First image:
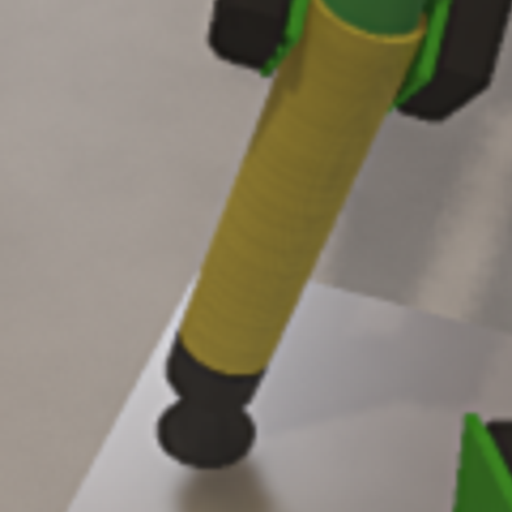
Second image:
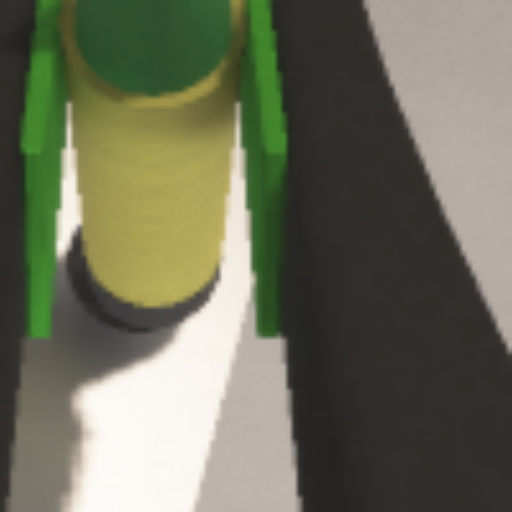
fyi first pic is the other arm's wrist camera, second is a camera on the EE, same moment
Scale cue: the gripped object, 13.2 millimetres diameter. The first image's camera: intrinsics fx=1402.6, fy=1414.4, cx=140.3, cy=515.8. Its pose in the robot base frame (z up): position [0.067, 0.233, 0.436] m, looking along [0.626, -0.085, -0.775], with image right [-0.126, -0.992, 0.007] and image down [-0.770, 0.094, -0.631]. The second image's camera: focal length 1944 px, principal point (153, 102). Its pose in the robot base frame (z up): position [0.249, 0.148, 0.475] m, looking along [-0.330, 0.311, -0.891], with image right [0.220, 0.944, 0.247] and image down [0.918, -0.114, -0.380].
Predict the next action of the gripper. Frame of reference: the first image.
Tilt the gripped object's tail end 14° to the left, pivoting on its lower end. Move the gripped object 2.3 mm toward the viewer. Then push it straight in.

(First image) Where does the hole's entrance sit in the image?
(205, 431)

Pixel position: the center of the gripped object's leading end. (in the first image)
(207, 382)

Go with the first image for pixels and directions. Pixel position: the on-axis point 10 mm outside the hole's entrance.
(209, 380)

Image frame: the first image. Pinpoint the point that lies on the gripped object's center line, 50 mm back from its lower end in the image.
(339, 74)

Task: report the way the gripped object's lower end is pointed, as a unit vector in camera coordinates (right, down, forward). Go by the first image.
[-0.26, 0.61, 0.75]

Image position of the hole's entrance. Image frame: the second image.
(134, 265)

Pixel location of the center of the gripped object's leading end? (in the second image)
(153, 265)

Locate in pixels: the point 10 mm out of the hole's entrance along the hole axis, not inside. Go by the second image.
(158, 233)

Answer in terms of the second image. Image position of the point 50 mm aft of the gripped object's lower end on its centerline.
(153, 69)

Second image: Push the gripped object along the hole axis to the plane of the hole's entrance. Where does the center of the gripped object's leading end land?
(136, 287)

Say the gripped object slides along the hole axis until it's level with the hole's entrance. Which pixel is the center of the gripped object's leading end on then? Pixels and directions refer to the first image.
(205, 418)

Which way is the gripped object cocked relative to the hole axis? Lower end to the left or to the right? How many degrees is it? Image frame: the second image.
Right, 14°

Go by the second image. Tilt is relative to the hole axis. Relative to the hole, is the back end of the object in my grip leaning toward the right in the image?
No
